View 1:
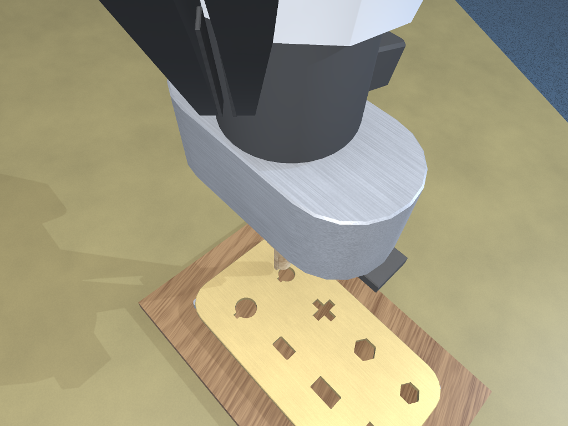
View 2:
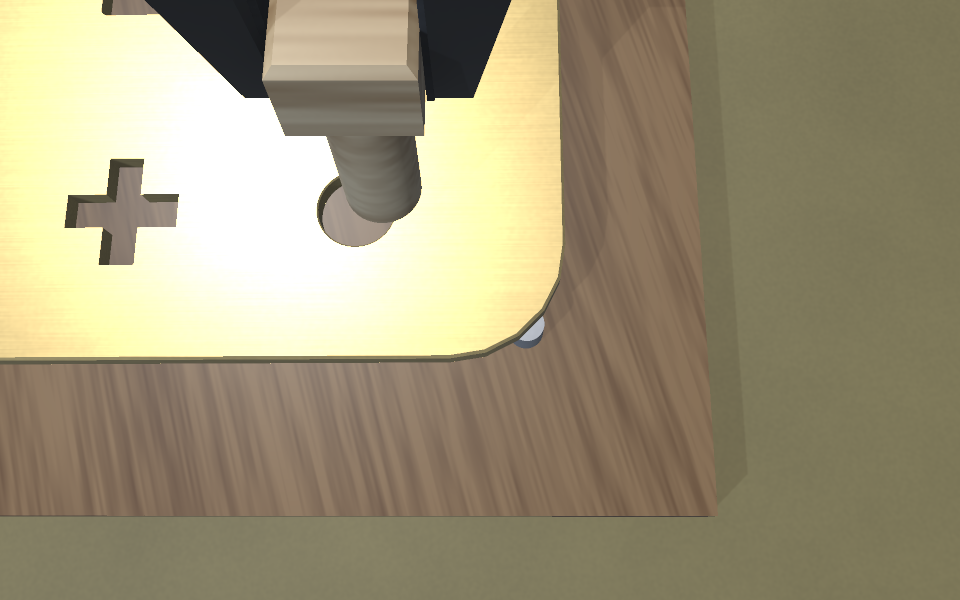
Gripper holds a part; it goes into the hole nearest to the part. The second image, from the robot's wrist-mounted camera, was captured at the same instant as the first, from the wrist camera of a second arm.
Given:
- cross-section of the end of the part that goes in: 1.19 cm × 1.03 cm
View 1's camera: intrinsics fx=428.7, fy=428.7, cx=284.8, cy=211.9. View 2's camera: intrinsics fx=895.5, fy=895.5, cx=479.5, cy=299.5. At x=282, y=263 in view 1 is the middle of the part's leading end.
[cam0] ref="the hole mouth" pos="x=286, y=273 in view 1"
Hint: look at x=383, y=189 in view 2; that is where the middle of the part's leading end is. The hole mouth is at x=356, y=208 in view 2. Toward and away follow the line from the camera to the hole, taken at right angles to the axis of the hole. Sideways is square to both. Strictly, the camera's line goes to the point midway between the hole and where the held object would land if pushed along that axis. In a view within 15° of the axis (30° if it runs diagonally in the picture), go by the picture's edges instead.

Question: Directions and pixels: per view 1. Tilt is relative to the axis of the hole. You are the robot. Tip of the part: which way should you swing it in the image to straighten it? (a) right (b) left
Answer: b

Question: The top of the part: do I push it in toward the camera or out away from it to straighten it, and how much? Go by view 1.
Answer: Out away from the camera, 3 degrees

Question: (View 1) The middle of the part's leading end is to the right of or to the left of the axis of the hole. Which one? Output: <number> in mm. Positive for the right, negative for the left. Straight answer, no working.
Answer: -4.0

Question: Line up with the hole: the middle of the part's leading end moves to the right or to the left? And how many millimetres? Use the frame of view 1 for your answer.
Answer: 4.0 mm right

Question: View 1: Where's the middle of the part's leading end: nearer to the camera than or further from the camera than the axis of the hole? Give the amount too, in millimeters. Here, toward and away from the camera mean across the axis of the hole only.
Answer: 2.9 mm further

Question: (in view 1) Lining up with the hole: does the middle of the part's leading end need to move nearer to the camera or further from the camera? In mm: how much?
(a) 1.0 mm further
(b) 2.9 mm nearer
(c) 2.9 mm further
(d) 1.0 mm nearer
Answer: b
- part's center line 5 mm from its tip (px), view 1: x=283, y=259
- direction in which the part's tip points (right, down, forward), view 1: [-0.03, 0.55, 0.84]
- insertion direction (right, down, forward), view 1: [-0.10, 0.57, 0.81]
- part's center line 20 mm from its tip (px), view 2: x=366, y=111
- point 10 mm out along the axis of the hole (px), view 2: x=344, y=182
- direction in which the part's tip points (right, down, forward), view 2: [0.00, 0.33, 0.95]
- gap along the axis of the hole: 7.5 mm
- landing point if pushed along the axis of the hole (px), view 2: x=390, y=209
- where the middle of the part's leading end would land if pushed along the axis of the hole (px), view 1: x=281, y=268

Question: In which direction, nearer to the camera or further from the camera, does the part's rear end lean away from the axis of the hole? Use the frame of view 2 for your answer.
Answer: further

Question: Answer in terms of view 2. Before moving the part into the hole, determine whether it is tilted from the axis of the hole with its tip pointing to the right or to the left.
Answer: left
